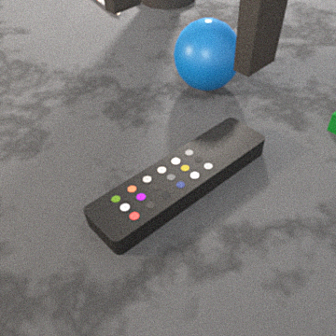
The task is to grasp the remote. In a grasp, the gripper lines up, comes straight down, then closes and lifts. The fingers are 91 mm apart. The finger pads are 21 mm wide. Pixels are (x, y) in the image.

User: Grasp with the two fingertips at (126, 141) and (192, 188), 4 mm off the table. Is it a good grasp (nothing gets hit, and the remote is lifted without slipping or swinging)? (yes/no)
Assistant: no
